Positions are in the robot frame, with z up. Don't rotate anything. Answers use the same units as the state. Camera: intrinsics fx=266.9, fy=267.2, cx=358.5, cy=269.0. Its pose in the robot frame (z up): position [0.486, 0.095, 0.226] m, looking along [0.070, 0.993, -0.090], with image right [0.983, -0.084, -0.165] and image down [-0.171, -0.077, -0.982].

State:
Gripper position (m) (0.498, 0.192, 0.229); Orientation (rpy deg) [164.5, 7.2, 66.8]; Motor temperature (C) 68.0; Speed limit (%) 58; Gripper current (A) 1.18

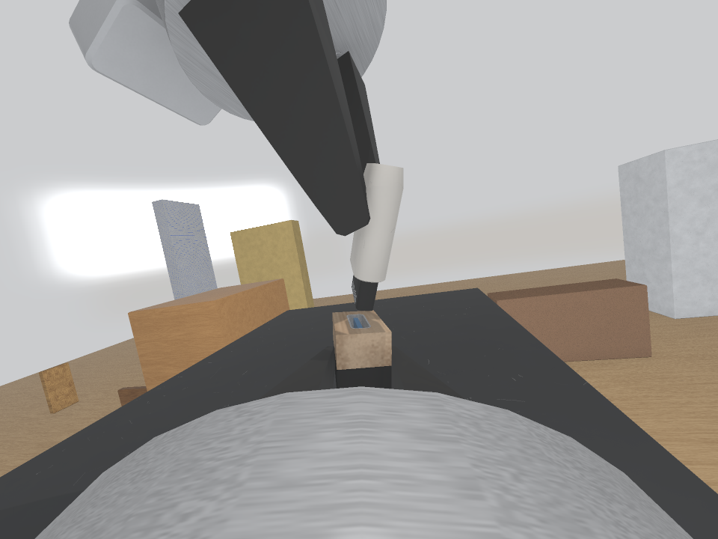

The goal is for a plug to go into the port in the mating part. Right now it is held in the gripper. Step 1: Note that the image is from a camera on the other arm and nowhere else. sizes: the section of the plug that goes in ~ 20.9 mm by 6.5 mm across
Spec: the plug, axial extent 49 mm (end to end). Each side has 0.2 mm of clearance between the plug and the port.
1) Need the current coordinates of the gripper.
(0.498, 0.192, 0.229)
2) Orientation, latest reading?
[164.5, 7.2, 66.8]
